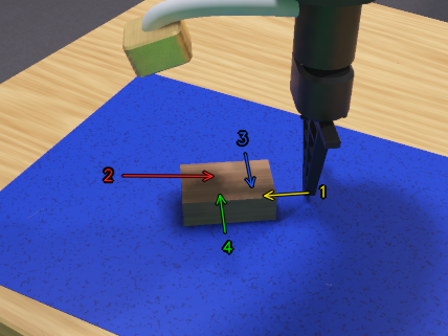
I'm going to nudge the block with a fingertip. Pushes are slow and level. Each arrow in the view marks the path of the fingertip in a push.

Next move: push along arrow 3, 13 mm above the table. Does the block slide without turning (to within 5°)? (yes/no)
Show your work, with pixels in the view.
The push goes from (245, 153) to (251, 186).
In the view, it goes mostly down.
The center of mass is at (227, 191).
The push's line passes right of the center of mass.
Pushing down, right of the center of mass, turns it clockwise.
Answer: no
